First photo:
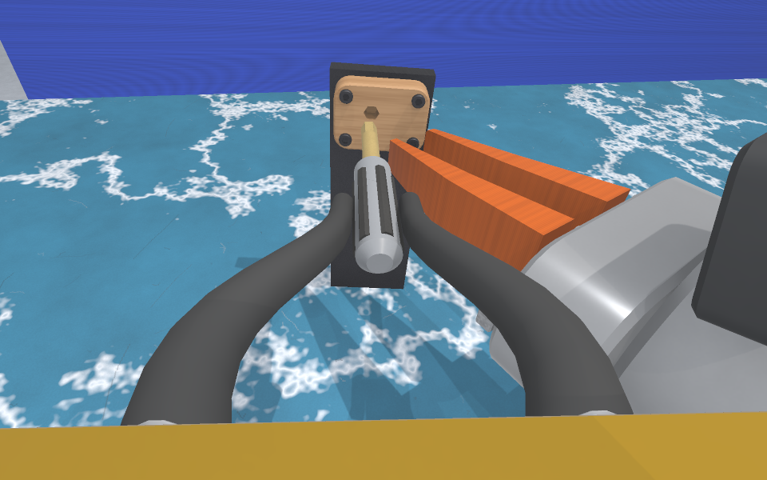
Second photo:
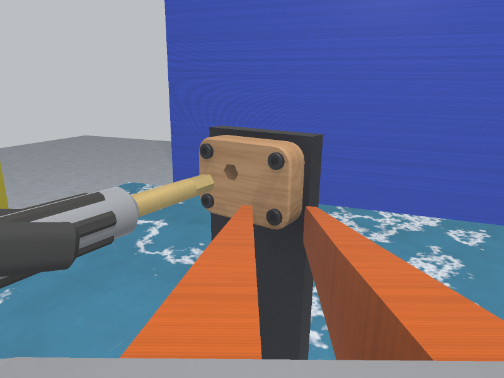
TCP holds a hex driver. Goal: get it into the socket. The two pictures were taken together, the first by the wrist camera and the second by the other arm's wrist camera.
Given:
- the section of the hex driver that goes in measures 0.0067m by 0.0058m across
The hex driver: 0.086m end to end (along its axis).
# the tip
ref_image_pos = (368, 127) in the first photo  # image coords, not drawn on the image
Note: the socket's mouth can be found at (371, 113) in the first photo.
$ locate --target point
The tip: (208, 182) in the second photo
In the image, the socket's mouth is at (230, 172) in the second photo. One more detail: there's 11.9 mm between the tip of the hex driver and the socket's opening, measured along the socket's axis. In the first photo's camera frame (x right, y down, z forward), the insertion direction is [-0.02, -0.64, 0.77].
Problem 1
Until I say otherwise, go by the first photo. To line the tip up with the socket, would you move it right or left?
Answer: Right

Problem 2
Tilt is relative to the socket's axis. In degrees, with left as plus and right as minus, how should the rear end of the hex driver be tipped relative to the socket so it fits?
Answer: +2°

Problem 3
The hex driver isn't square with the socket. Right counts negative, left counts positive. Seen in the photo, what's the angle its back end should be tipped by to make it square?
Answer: 2°

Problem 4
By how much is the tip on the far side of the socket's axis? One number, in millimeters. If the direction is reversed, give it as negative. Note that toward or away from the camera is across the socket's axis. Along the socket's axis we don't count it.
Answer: +1.5

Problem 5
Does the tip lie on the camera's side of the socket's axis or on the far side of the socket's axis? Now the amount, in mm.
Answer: Far side, 1.5 mm
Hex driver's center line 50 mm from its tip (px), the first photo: (373, 191)
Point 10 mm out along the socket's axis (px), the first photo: (371, 122)
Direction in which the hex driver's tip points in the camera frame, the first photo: [-0.06, -0.64, 0.77]
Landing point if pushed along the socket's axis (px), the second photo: (228, 176)
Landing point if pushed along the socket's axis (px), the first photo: (368, 116)

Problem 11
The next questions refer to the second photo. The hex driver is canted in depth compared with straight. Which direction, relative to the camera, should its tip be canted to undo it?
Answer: Toward the camera
